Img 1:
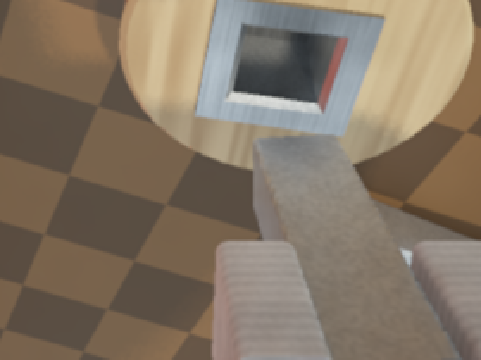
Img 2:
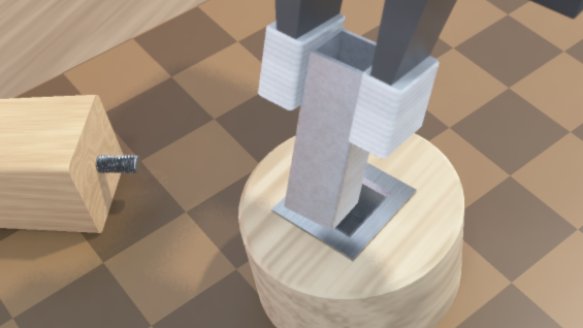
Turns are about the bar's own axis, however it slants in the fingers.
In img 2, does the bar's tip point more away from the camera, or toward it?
away
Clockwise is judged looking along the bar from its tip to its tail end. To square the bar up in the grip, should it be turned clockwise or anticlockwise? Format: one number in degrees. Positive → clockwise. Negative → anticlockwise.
-3
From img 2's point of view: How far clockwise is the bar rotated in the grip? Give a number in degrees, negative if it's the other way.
-3
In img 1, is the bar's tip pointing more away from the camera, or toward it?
away
